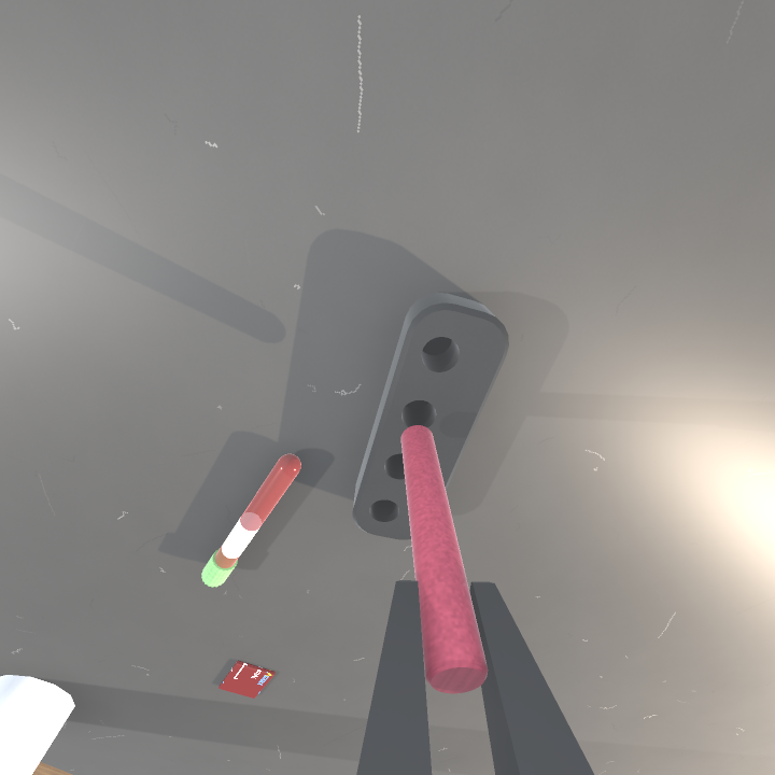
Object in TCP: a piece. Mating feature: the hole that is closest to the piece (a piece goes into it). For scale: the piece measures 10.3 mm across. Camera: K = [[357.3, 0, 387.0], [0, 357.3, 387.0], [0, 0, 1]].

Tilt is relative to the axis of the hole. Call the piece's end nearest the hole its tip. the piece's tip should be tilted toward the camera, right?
no
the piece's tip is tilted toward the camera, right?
yes
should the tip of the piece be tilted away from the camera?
yes
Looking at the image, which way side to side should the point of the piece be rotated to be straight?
Right
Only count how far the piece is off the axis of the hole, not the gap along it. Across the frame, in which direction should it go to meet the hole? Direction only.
right
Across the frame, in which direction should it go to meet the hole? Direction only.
right
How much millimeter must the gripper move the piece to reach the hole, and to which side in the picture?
1.6 mm to the right
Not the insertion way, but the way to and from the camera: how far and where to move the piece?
3.2 mm closer to the camera
